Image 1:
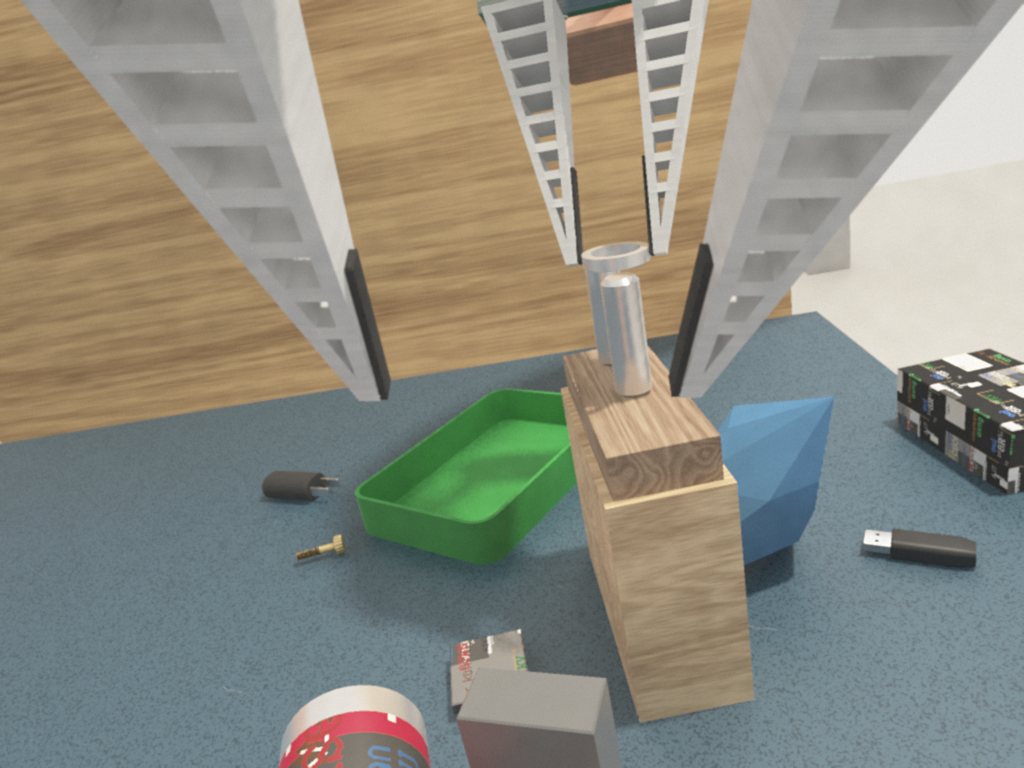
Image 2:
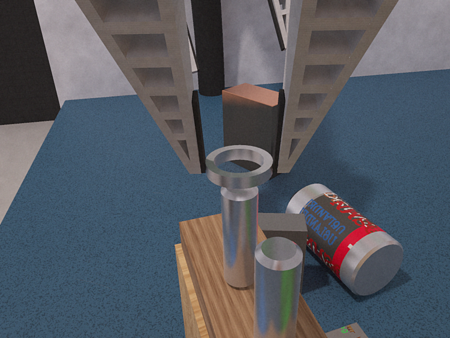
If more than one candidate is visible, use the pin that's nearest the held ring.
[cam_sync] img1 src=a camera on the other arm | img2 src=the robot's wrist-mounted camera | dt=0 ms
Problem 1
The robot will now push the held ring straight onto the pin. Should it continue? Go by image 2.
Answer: Yes. It's lined up and straight, so guide it straight on.
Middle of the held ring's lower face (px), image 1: [616, 263]
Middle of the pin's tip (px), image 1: [618, 276]
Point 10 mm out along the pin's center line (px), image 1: [615, 250]
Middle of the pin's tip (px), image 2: [239, 185]
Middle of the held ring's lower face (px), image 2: [239, 171]
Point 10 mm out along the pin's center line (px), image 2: [239, 163]
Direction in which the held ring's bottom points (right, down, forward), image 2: [0.03, 0.87, 0.49]
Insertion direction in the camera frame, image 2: [0.02, 0.87, 0.49]
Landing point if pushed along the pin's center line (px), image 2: [239, 183]
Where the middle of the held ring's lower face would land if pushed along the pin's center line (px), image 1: [618, 277]
